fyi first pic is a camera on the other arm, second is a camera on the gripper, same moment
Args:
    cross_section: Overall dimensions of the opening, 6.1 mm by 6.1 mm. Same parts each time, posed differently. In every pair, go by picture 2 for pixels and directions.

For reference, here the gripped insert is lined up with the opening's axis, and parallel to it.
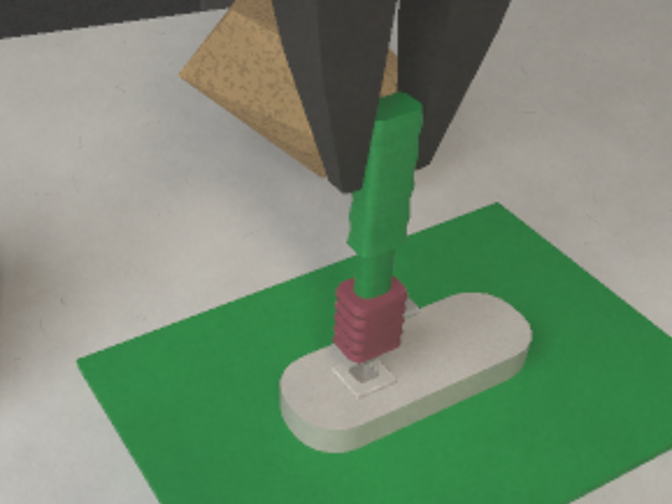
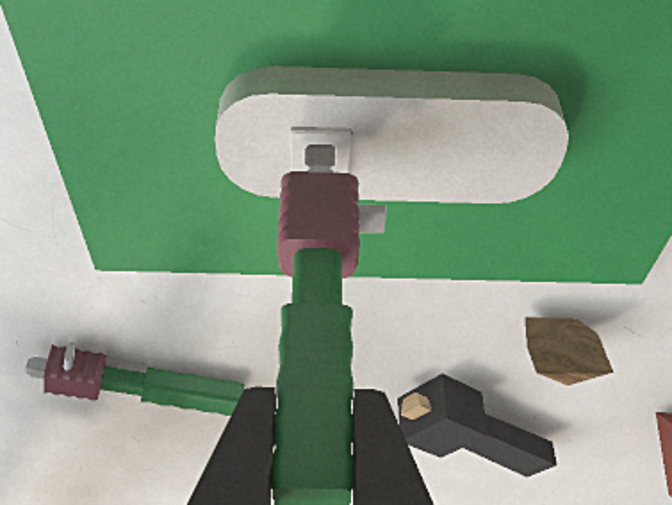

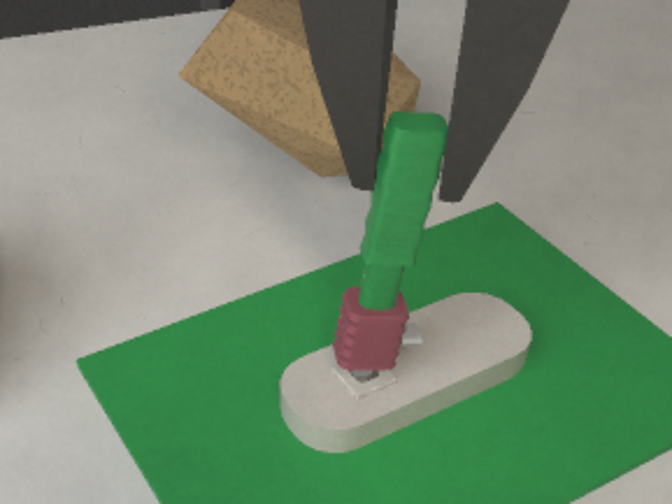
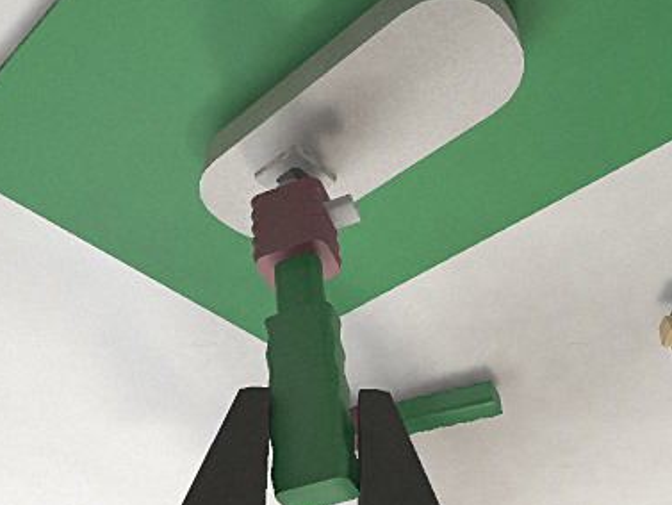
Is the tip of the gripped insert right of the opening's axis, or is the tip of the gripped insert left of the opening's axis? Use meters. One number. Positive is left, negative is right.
+0.001
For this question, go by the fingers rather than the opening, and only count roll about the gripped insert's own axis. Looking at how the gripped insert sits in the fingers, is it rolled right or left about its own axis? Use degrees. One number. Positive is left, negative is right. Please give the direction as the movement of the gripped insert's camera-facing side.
+22
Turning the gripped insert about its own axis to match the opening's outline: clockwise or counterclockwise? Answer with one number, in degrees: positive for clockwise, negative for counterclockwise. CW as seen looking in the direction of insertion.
-23
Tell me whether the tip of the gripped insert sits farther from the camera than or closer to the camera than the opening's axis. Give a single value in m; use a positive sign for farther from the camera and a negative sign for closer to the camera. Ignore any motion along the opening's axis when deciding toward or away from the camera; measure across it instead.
+0.001
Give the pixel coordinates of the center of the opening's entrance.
(295, 181)
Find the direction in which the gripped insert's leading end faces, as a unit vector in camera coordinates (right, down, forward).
[-0.09, -0.75, 0.65]

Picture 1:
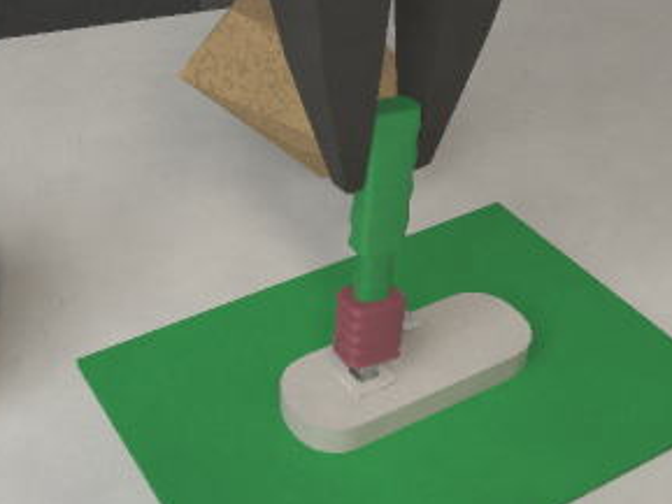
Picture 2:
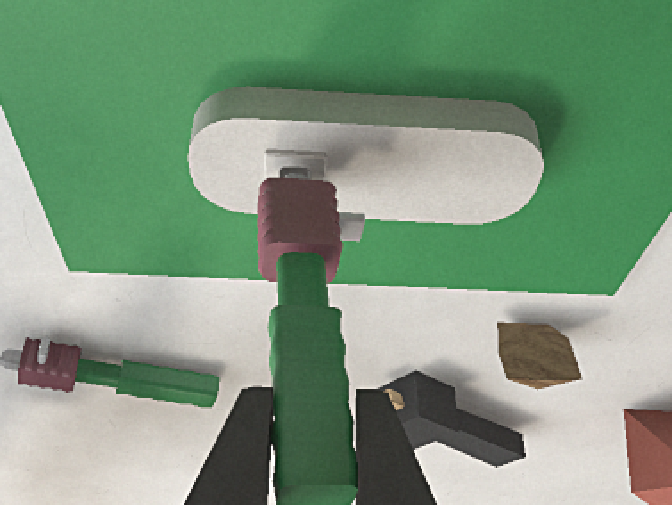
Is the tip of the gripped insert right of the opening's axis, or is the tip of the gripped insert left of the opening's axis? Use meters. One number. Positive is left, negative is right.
0.000
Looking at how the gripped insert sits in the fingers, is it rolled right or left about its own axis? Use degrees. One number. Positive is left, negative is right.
-8
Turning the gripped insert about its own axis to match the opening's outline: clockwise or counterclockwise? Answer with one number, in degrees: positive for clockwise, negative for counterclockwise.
-6
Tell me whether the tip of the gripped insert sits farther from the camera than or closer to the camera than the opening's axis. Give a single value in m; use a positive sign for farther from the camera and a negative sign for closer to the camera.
0.000
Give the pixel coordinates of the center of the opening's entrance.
(295, 178)
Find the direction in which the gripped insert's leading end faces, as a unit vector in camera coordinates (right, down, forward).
[-0.08, -0.77, 0.63]

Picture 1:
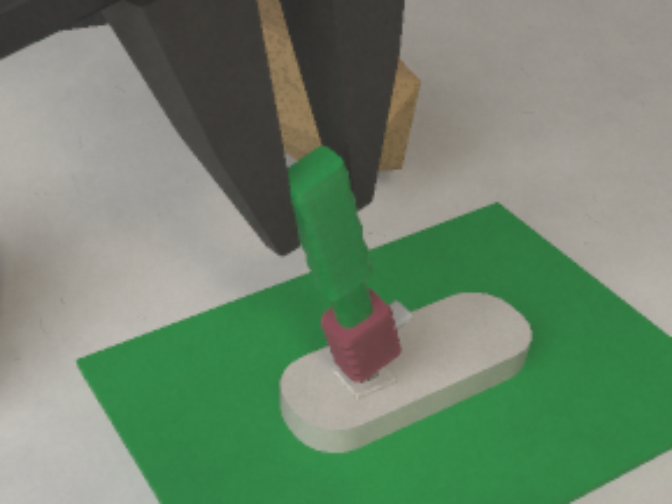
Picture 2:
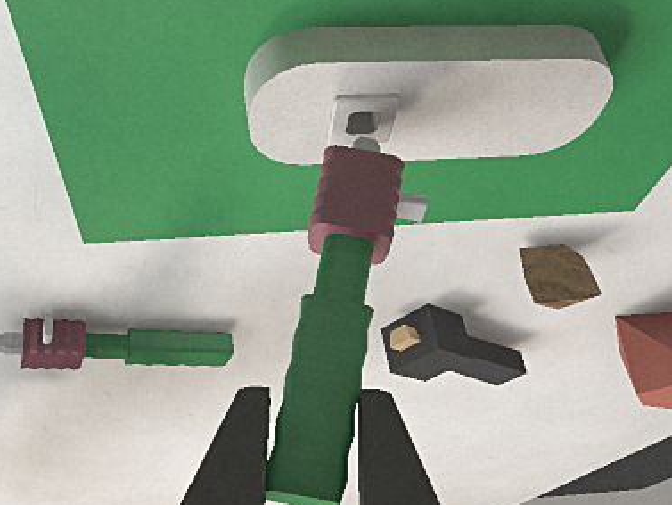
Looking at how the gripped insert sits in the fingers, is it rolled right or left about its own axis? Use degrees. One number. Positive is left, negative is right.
-3
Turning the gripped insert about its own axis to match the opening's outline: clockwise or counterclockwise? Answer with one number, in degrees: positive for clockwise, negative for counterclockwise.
+2
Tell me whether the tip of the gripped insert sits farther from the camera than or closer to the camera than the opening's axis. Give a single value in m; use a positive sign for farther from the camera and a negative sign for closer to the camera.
+0.002
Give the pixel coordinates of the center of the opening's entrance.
(363, 123)
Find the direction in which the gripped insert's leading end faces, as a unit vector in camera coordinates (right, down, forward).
[0.16, -0.87, 0.46]
